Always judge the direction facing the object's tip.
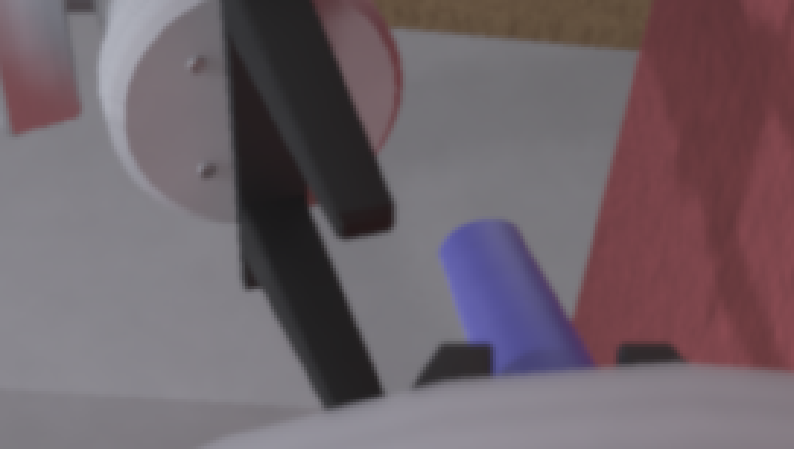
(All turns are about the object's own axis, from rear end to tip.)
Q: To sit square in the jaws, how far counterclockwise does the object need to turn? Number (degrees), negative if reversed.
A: 17

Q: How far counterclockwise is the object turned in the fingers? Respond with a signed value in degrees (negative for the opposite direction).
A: -17

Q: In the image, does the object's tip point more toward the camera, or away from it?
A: away
